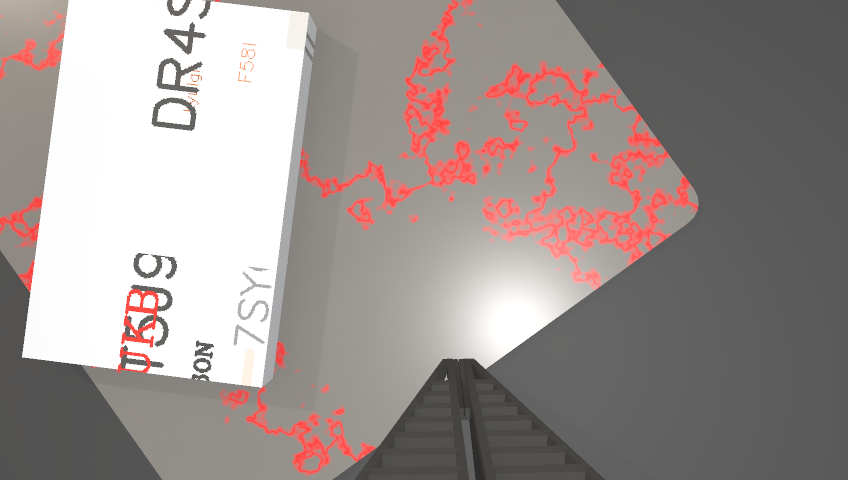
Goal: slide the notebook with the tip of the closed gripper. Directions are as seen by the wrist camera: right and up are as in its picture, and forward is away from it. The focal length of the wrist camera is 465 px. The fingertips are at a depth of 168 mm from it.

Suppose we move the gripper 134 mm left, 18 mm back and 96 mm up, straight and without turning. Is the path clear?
Yes

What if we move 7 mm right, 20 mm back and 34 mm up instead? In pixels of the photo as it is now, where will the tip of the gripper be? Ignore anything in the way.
(486, 273)
